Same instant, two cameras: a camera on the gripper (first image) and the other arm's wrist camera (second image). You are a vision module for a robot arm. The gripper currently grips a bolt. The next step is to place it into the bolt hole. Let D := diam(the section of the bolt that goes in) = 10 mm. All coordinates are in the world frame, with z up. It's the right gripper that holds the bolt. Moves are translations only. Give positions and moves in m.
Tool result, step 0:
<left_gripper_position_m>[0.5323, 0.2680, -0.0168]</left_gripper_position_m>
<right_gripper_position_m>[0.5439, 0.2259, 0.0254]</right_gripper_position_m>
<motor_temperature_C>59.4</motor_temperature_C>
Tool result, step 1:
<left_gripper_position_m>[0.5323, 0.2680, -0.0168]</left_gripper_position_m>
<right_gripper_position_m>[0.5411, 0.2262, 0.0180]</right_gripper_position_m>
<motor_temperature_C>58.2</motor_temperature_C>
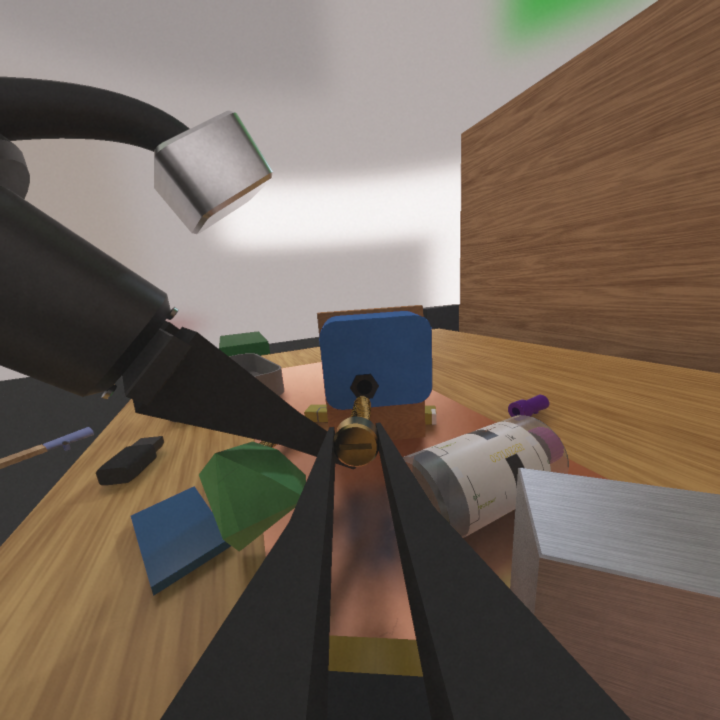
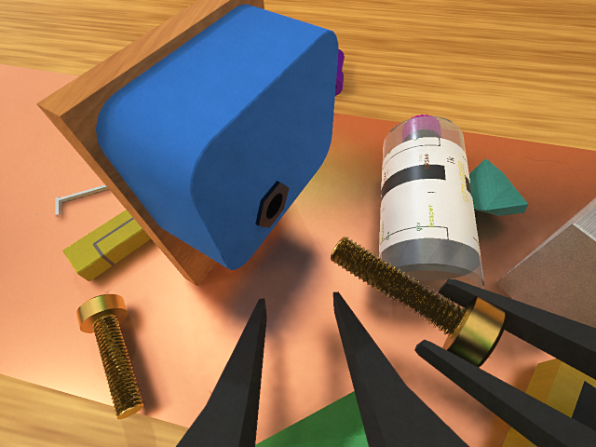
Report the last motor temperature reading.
58.2 C

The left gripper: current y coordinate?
0.2680
